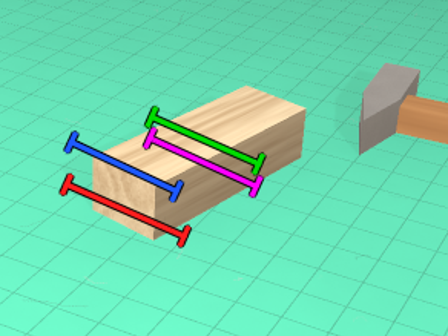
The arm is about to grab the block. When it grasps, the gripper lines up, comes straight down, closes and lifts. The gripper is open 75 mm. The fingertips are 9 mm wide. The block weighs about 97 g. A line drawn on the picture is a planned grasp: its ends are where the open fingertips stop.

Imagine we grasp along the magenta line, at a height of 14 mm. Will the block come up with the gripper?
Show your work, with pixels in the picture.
Open fingertips: [149, 138] and [256, 186]
Way in: clear.
The fingers overlap it by 17 mm from their tips.
Width at the pads: 41 mm
Once gripped, the pads press on it head-on.
Weight: about 97 g
Center of mass: [203, 157], 3 mm horizontally from the middle of where it's gripped
The pads can hold that.
Answer: Yes.
